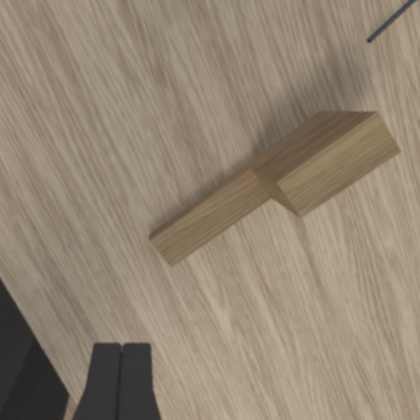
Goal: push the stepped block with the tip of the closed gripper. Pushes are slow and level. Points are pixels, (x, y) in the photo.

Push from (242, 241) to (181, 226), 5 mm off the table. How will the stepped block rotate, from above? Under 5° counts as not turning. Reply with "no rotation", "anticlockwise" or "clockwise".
clockwise
